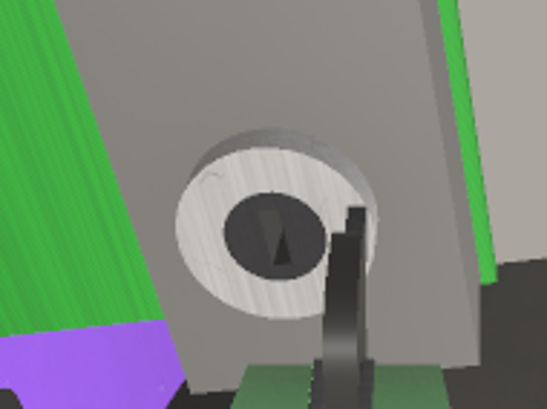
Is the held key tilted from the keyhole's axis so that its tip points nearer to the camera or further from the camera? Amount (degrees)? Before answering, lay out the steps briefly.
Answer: Tip at (358, 225)
30 mm back along its center line: (349, 332)
If it were straight, that would be at (337, 354)
The difference has a component of 22.6 px nearer to the camera
At about 6.66 px/mm, that's 22.6 / 6.66 = 3.4 mm
Its tail end leans asin(3.4 / 30) = 7° that way, so its tip points further from the camera
Final answer: 7 degrees further
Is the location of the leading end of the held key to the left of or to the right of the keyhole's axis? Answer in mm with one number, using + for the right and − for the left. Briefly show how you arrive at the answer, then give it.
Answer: Tip at (358, 225), keyhole at (275, 237)
Gap along the axis ≈ 0.4 mm
Pushed straight in, it lands at (358, 224)
Its miss has a component of 78.6 px to the right
Scale that way ≈ 7.08 px/mm
Offset = 78.6 / 7.08 = 11.1 mm
Final answer: 11.1
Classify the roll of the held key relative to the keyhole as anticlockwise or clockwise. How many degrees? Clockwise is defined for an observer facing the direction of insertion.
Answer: 9 degrees clockwise
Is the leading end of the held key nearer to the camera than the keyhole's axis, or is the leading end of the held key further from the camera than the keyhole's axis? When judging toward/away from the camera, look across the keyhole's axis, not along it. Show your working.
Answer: Tip at (358, 225), keyhole at (275, 237)
Gap along the axis ≈ 0.4 mm
Pushed straight in, it lands at (358, 224)
Its miss has a component of 31.3 px nearer to the camera
Scale that way ≈ 5.98 px/mm
Offset = 31.3 / 5.98 = 5.2 mm
Final answer: nearer
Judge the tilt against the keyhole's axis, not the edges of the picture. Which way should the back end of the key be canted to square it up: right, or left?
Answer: It should be canted left.
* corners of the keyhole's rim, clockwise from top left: (258, 211), (277, 209), (291, 263), (272, 265)
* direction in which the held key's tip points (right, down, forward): [0.00, -0.51, 0.86]
